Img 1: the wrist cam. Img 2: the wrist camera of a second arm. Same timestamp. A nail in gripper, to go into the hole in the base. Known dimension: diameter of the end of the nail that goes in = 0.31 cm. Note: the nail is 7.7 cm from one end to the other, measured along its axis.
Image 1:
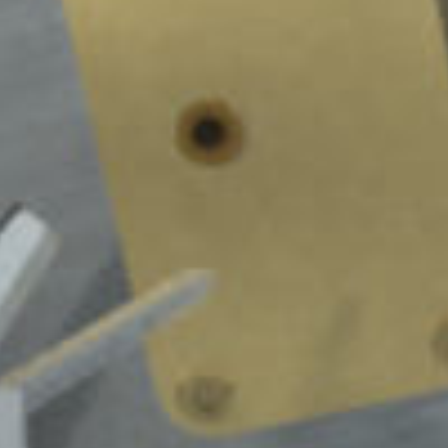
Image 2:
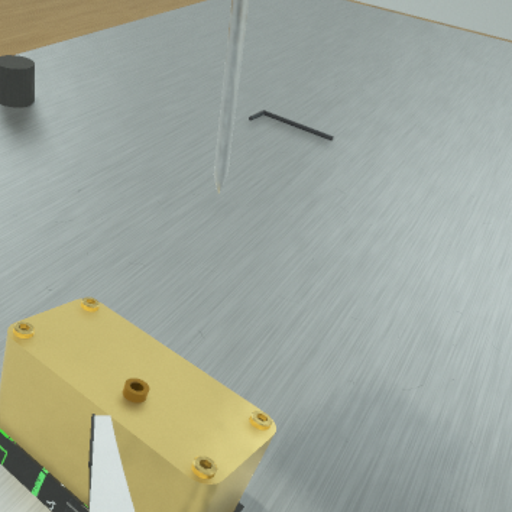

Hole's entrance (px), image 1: (208, 134)
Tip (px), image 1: (212, 274)
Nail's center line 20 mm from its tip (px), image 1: (127, 326)
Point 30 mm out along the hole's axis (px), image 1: (195, 180)
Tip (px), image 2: (218, 192)
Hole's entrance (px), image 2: (137, 386)
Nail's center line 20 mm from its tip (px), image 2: (228, 105)
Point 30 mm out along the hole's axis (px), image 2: (165, 298)
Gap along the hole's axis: 60 mm
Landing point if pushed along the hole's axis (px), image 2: (151, 390)
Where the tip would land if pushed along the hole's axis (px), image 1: (235, 161)

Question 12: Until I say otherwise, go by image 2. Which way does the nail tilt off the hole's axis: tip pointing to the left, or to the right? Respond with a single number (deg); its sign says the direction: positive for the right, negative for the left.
+11

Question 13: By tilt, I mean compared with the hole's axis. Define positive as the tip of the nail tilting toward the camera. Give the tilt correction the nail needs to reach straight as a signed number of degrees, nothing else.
14

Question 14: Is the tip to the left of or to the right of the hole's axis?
Right

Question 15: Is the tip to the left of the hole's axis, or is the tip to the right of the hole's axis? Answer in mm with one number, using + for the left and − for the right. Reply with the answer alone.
-4
